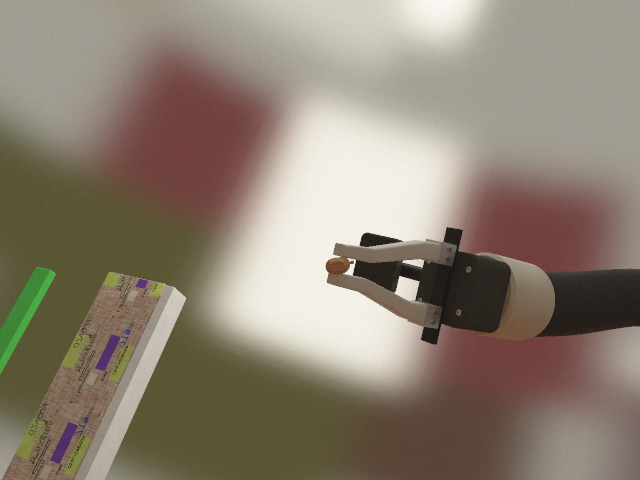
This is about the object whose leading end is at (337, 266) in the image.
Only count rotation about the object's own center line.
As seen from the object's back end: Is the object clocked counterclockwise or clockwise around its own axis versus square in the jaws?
clockwise
